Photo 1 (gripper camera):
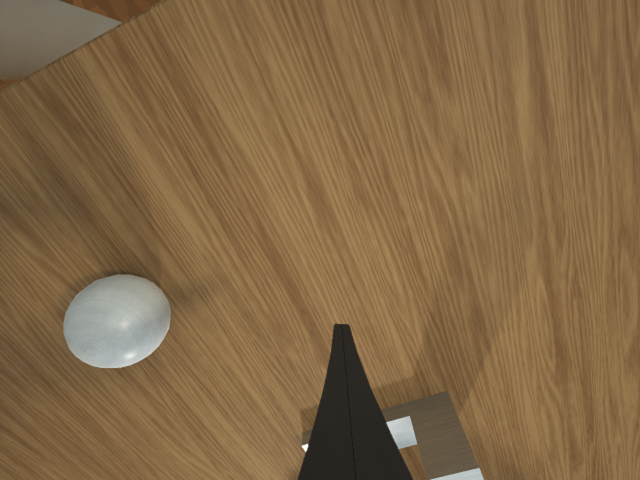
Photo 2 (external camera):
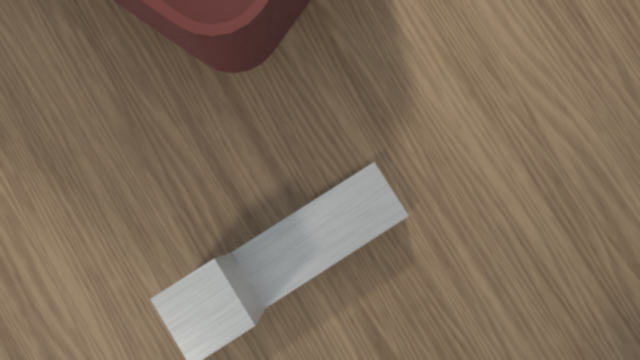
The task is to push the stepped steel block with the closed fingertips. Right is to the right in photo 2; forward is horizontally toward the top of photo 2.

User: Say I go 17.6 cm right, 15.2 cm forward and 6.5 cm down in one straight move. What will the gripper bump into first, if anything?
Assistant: Nothing
